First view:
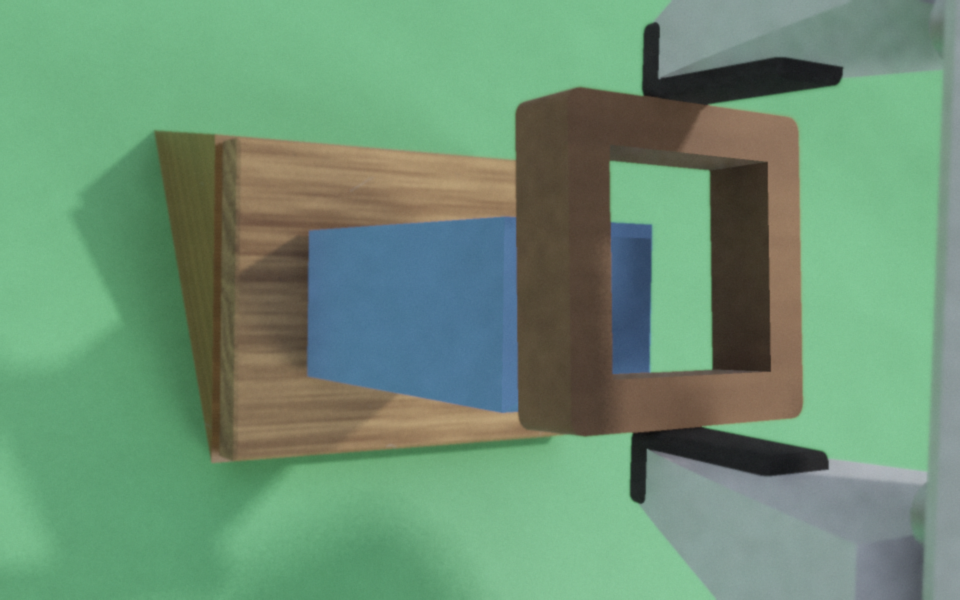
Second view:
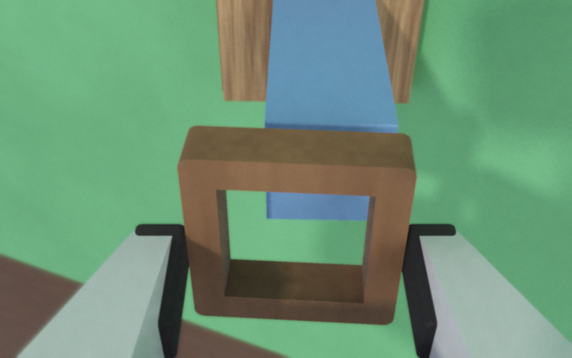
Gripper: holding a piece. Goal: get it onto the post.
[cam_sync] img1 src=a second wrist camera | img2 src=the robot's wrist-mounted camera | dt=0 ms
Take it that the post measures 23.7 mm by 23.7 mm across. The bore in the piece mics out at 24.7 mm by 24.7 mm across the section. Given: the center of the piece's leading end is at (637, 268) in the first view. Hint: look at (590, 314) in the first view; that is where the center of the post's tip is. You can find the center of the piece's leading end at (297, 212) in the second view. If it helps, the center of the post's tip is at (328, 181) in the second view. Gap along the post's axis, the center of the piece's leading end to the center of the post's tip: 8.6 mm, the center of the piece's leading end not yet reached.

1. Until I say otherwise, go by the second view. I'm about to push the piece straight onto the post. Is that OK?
Not yet. Swing the piece's rear end 2° right, pivoting on its leading end. Move the piece 5.8 mm right. Then guide it straight on.
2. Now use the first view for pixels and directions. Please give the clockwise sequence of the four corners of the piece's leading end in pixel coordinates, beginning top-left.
(513, 99), (739, 129), (744, 412), (516, 431)
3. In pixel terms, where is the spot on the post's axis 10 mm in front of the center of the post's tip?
(644, 317)
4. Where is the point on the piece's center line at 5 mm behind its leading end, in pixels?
(667, 266)
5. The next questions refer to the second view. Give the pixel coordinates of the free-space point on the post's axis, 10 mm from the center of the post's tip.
(330, 219)
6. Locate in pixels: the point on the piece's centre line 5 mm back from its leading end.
(295, 232)
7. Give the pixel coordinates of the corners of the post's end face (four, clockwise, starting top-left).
(275, 138), (386, 140), (376, 220), (276, 218)
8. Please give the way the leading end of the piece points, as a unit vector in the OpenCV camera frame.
[0.06, -0.62, 0.78]
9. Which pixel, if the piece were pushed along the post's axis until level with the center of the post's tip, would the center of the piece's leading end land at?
(297, 181)
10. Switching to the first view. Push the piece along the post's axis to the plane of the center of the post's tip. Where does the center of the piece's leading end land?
(591, 268)
